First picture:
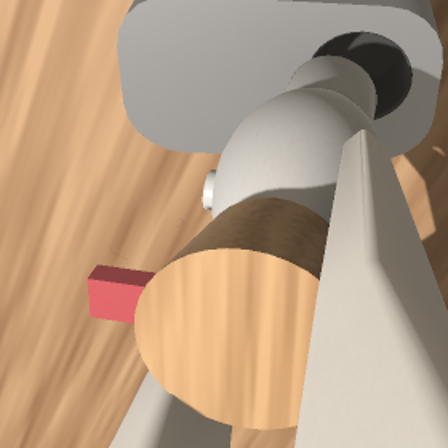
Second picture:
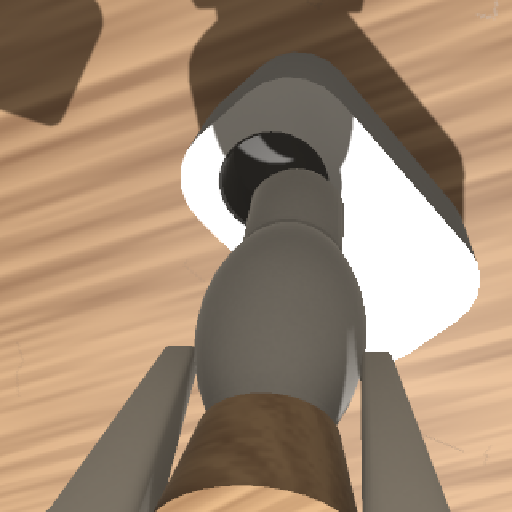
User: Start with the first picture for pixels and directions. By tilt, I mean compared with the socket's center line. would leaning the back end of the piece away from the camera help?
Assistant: yes
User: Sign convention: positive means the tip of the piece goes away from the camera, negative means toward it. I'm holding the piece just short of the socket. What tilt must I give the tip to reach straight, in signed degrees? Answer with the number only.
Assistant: -9
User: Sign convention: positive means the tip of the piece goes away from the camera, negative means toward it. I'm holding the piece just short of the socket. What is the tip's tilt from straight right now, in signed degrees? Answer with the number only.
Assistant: 9
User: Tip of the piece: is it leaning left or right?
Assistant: Right.
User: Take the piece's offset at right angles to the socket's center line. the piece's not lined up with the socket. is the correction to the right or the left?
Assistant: to the right
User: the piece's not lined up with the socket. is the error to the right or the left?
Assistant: to the left
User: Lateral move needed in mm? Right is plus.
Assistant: 5.4 mm
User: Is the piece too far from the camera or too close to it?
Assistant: Too far from the camera, by 1.7 mm.
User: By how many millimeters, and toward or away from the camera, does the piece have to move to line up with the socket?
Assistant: 1.7 mm toward the camera.
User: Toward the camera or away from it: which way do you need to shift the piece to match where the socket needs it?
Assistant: Toward
